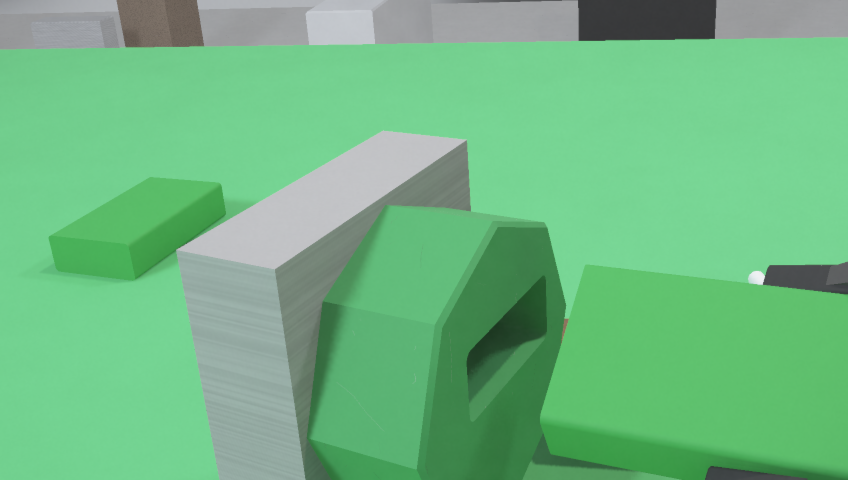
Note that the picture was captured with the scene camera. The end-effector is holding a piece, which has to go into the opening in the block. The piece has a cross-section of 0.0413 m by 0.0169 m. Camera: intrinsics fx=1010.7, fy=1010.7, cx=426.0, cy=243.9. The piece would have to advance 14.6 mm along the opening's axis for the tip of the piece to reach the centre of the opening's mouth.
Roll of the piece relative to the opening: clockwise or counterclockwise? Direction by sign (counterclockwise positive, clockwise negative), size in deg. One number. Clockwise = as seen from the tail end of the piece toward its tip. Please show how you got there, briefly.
Across its tip, its midline runs from (545, 439) to (590, 282)
Matched to the opening, that would run from (540, 406) to (593, 314)
So it's rolled about 28° counterclockwise
Final answer: +28
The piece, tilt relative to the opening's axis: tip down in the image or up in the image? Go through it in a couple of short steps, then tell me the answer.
Tip at (569, 357)
50 mm back along its center line: (807, 393)
If it were straight, that would be at (803, 406)
The difference has a component of 13.5 px up in the image
At about 4.98 px/mm, that's 13.5 / 4.98 = 2.7 mm
Its tail end leans asin(2.7 / 50) = 3° that way, so its tip points down in the image
Final answer: down
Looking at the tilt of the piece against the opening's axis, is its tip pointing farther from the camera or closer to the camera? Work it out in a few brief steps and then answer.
If it were straight, the piece would be seen about 71° from end-on
It's seen about 76° from end-on
Its tail end leans 76 - 71 = 5° farther from the camera, so its tip points closer to the camera
Final answer: closer
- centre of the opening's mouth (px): (510, 344)
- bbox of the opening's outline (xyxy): [466, 272, 547, 425]
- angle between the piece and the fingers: 18 deg
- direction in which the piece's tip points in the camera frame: [-0.91, -0.11, 0.39]
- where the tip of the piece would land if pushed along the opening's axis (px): (509, 344)
